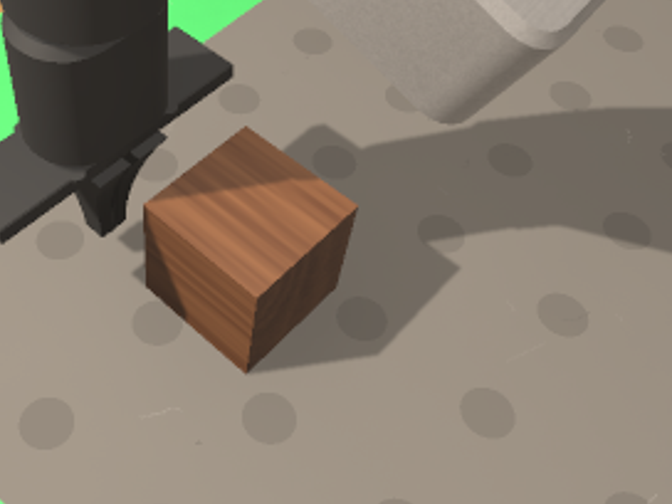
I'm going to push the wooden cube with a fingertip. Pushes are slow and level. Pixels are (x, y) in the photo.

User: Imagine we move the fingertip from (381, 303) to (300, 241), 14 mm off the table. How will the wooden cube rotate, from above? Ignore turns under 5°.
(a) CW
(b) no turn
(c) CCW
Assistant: c
